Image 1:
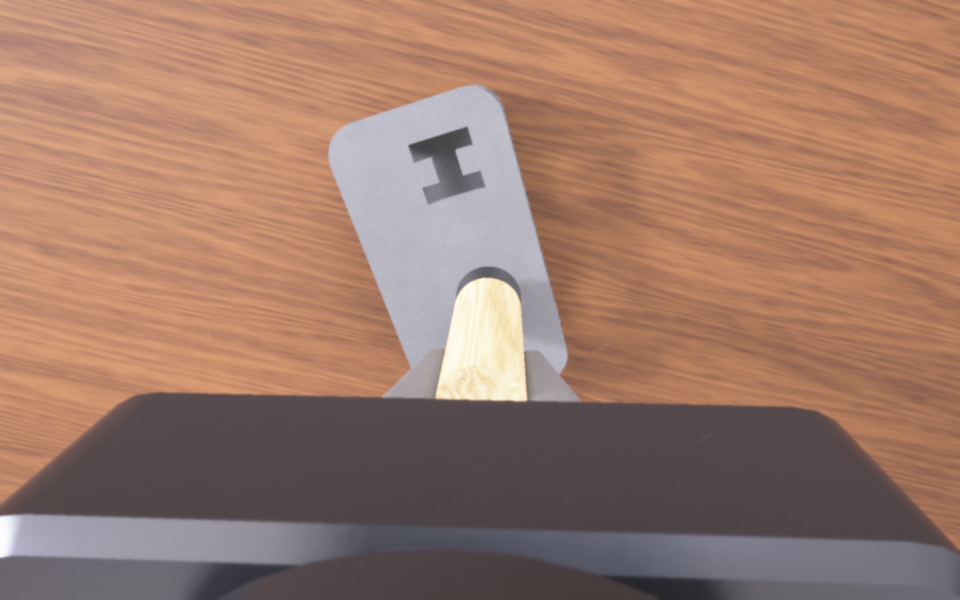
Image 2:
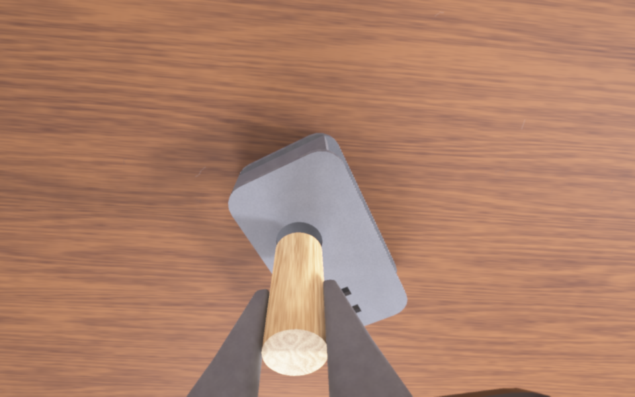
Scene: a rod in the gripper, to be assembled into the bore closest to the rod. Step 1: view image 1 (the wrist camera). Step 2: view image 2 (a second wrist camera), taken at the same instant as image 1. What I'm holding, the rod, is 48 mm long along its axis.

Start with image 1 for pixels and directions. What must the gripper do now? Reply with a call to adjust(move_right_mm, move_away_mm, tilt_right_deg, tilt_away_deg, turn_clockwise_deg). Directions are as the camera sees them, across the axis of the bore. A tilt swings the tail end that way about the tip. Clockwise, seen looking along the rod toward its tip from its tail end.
adjust(-0.1, -0.3, 0, 0, 0)
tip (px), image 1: [487, 308]
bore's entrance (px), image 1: [488, 296]
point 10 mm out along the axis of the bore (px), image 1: [487, 310]
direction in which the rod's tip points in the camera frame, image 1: [0.04, -0.40, 0.92]
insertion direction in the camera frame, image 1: [0.04, -0.40, 0.92]
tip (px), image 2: [298, 252]
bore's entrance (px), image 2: [299, 241]
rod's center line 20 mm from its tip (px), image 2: [297, 286]
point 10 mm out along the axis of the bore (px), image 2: [298, 256]
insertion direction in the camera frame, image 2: [-0.03, -0.46, 0.89]
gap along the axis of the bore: 8 mm
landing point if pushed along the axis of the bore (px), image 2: [299, 241]
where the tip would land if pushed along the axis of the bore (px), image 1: [488, 298]
